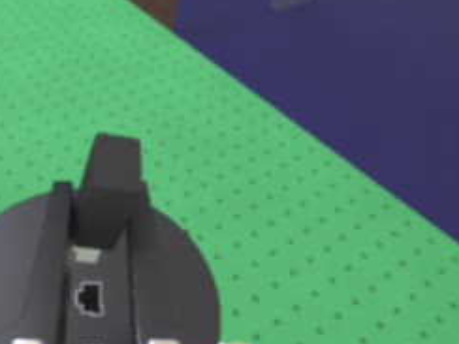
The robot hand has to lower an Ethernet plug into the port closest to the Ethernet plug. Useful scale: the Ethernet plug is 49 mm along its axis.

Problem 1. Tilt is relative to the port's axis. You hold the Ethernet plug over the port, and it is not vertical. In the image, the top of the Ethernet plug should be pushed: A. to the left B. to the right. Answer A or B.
A
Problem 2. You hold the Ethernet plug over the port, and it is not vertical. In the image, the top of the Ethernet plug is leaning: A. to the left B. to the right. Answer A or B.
B
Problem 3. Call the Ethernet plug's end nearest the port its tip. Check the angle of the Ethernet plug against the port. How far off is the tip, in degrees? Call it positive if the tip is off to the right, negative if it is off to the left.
-9°
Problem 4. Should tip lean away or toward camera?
toward
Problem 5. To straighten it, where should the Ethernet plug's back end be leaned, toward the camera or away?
It should be leaned away from the camera.
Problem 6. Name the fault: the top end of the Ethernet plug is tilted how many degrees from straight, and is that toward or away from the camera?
8 degrees toward the camera
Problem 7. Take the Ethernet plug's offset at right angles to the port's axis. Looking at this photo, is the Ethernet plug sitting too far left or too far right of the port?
It's sitting too far left.
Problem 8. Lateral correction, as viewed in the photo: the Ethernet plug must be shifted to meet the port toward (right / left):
Right
